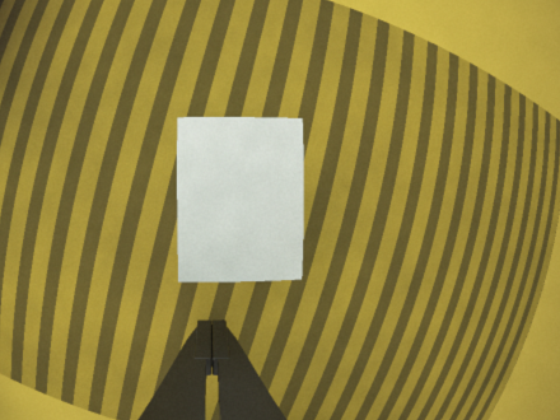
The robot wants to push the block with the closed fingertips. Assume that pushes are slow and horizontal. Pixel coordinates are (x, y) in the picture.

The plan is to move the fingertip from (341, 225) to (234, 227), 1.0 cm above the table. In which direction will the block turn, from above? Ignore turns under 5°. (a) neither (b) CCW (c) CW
c
